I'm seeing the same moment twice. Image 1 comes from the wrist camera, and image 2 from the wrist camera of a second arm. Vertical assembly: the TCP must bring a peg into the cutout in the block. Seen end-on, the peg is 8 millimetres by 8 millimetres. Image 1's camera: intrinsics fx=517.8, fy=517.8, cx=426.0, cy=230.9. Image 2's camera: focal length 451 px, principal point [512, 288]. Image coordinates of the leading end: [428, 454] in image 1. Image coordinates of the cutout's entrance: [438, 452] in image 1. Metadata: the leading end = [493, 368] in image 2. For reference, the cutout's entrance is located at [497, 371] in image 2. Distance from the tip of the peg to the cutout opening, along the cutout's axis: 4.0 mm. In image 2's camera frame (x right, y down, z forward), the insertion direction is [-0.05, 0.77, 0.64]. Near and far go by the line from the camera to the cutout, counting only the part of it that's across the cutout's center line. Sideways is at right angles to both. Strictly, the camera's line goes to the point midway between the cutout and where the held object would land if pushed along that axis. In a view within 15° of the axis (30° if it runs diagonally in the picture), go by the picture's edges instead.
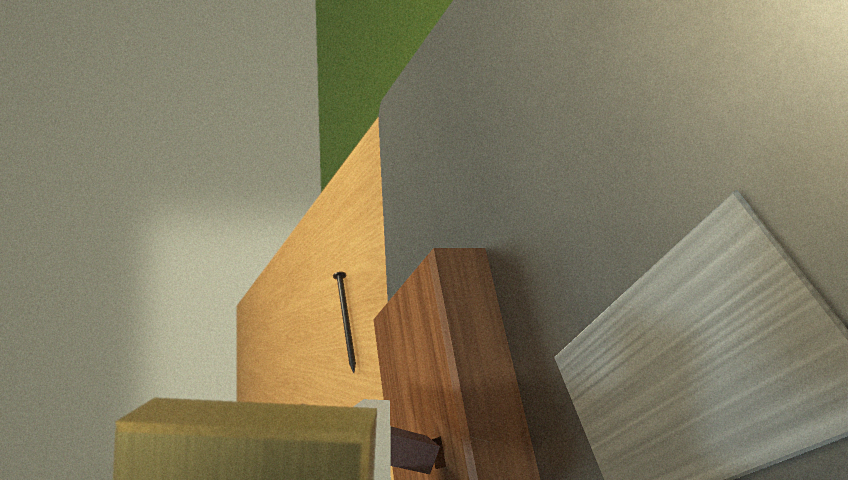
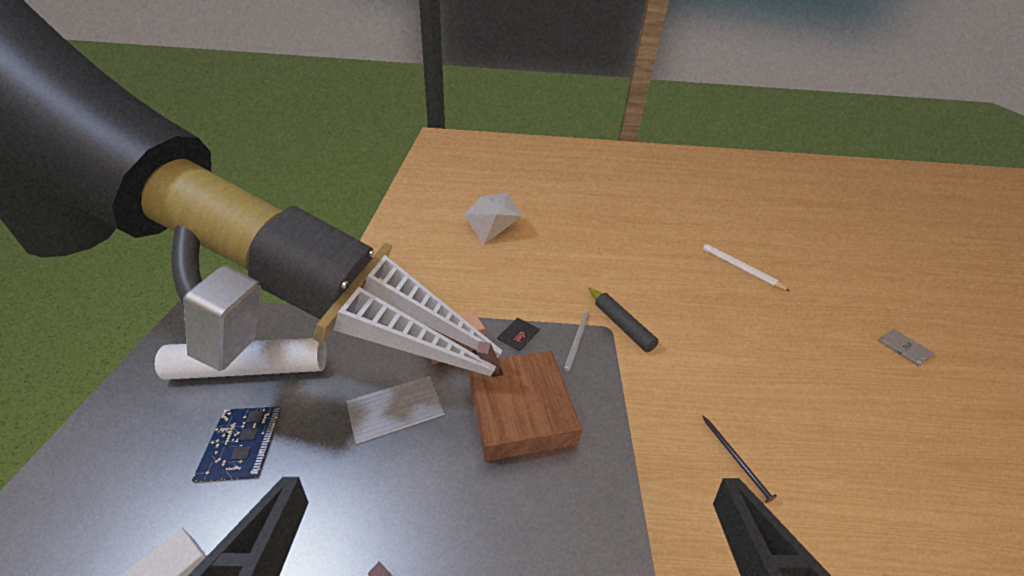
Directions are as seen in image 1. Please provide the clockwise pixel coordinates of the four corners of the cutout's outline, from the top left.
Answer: [430, 439], [440, 436], [446, 466], [435, 469]
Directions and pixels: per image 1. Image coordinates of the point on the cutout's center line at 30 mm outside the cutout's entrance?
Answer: [337, 469]
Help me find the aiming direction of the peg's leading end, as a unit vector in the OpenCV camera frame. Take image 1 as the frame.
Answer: [0.81, 0.38, 0.44]
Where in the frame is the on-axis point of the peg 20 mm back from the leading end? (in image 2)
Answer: [489, 358]
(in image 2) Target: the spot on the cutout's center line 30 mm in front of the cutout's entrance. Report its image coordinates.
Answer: [498, 344]
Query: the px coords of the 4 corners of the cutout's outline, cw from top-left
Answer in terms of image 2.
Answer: [490, 368], [501, 366], [503, 375], [492, 377]
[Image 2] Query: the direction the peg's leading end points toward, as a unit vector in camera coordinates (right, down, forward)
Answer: [0.13, 0.50, 0.86]
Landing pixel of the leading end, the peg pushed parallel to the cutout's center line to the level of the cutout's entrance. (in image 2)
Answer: [493, 372]
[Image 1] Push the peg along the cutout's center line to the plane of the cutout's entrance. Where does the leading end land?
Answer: [441, 452]
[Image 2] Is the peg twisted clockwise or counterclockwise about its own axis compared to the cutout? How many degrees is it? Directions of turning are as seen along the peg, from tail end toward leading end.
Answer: 28° clockwise
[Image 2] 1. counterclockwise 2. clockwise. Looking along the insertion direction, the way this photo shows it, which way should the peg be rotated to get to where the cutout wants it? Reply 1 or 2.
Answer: 1
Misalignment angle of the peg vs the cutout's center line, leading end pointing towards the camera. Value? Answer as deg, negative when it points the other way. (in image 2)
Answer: -20
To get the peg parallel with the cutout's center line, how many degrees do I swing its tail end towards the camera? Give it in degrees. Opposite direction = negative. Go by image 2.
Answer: -20
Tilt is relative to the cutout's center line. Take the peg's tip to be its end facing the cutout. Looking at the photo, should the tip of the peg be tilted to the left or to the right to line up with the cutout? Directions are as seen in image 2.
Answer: To the left.
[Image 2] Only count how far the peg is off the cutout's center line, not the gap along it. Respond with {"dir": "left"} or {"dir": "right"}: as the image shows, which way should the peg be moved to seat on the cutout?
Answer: {"dir": "right"}
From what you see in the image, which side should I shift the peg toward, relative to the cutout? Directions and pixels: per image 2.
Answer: The right
